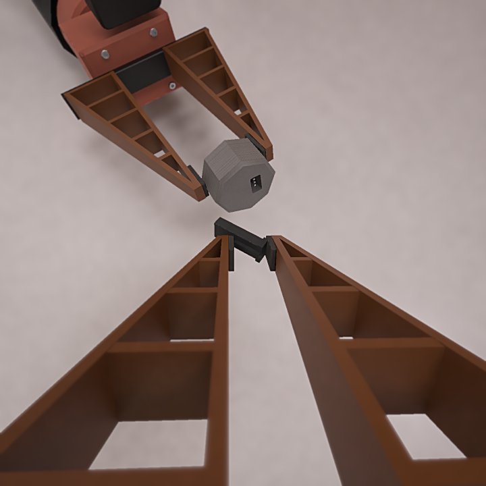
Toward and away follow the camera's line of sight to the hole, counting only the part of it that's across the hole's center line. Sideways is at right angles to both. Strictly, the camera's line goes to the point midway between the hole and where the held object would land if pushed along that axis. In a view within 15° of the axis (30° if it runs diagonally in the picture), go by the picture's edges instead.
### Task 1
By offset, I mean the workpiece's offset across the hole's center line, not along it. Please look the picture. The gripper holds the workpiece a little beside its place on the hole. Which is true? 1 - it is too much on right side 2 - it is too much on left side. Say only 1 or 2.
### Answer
2
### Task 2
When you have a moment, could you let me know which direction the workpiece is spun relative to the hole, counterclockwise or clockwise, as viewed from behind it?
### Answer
Clockwise
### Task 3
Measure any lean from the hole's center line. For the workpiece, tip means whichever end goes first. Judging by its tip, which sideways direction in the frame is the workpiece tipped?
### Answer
Left
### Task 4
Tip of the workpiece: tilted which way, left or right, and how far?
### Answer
27° to the left
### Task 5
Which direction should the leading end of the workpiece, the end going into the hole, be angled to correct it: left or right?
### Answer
right
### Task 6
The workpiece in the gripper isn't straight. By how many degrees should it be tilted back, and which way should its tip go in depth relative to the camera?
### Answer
15°, tip away from the camera
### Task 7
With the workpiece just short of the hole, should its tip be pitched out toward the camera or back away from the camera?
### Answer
Back away from the camera
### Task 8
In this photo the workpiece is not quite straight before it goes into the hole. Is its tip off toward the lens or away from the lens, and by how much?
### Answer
Toward the lens, 15°
